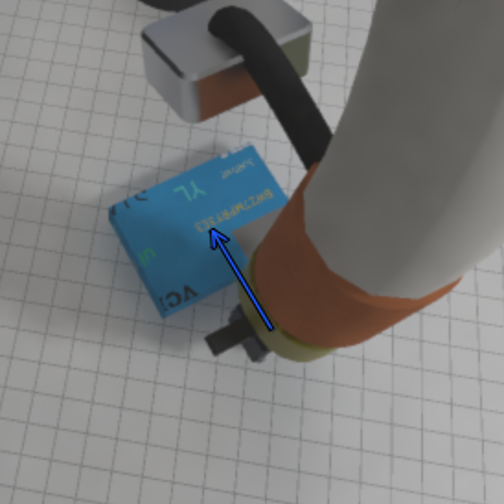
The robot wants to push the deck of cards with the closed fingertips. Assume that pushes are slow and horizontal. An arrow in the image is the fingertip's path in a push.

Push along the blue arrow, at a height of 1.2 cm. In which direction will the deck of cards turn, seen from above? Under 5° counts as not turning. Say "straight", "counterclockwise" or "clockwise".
straight
